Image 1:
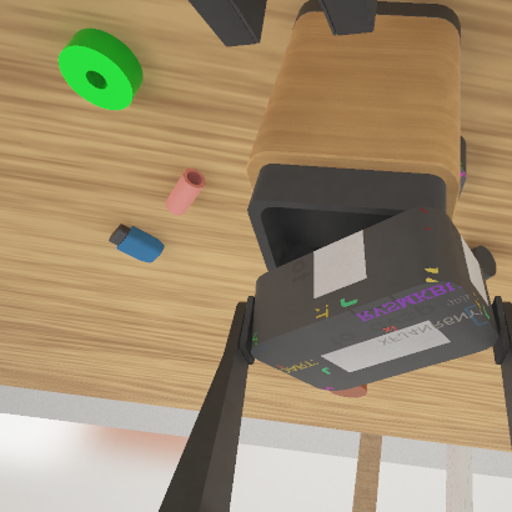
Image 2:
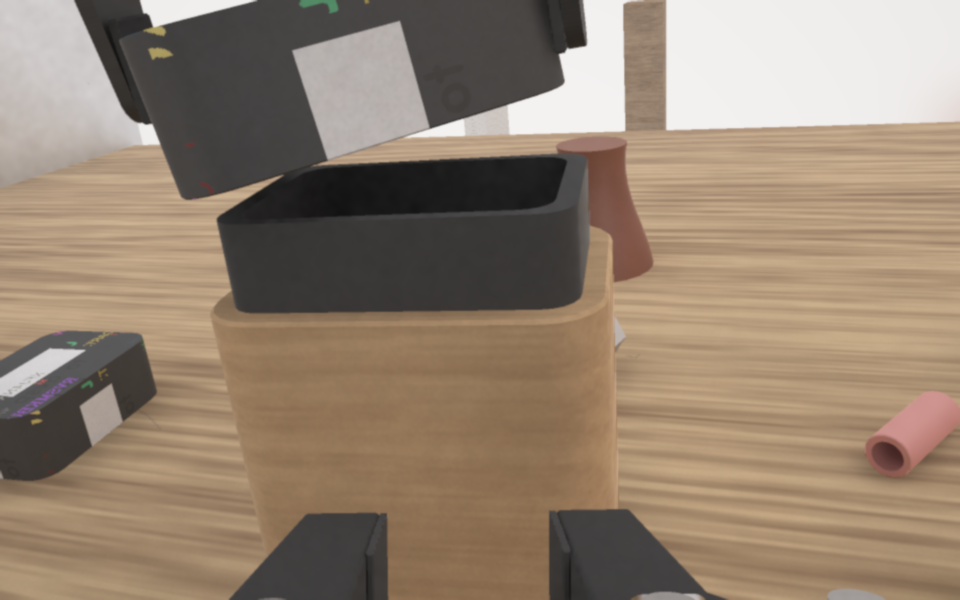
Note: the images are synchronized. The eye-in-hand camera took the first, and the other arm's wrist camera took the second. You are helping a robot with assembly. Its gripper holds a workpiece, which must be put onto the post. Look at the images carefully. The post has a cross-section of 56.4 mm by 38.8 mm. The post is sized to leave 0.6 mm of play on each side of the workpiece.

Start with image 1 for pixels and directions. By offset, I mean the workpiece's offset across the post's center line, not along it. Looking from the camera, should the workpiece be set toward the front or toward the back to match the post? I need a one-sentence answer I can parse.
It should be set toward the front.

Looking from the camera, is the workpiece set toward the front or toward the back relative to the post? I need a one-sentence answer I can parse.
It is set toward the back.

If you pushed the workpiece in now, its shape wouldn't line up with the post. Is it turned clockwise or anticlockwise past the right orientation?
It's turned anticlockwise past it.

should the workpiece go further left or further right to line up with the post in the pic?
further left

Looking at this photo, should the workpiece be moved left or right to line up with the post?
It should be moved left.

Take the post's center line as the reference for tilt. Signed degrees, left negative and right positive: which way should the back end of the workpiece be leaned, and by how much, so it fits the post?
-10°

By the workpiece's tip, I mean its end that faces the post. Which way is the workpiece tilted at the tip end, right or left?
Left

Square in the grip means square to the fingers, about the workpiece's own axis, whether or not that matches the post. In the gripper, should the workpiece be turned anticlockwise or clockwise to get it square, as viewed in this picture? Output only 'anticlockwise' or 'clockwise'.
clockwise

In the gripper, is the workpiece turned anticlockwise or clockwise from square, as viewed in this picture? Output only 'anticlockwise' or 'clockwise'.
anticlockwise
